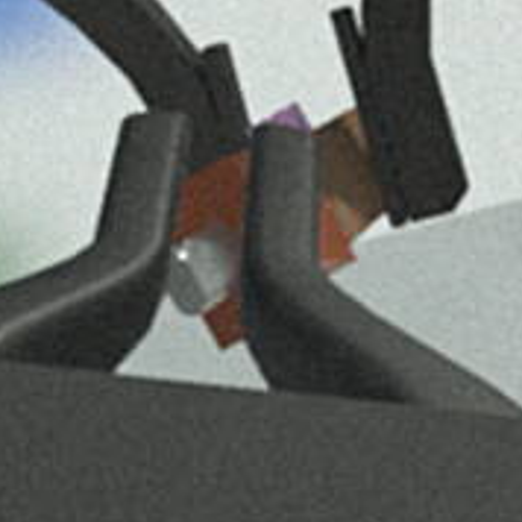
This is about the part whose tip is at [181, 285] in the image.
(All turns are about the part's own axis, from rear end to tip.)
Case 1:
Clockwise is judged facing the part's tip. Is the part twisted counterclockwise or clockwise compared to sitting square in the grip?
counterclockwise
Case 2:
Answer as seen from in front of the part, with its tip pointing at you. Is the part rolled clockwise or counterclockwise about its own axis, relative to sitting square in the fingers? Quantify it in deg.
counterclockwise, 15.1 degrees
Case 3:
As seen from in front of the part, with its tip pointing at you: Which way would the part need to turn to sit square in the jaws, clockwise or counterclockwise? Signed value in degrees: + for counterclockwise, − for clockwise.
-15.1
